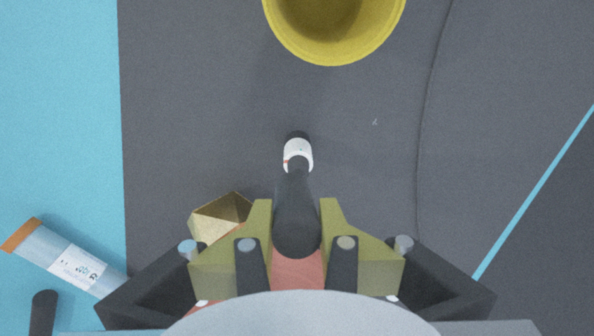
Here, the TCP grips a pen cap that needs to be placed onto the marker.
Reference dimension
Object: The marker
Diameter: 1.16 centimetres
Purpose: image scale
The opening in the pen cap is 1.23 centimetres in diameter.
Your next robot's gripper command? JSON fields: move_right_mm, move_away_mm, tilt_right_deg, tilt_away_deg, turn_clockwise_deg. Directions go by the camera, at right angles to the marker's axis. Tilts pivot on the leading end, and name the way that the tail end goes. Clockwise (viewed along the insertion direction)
{"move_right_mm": 3.1, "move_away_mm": -0.9, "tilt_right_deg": -2, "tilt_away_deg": 16, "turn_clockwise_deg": 0}
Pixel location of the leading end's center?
x=292, y=188
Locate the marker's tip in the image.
x=298, y=180
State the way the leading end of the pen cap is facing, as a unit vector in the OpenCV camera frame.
[-0.05, -0.22, 0.97]
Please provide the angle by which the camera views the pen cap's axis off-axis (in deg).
16°
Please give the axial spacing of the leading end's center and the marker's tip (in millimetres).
6 mm
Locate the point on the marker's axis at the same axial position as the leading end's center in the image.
x=299, y=186
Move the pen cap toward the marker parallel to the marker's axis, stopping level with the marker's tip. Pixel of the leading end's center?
x=292, y=182
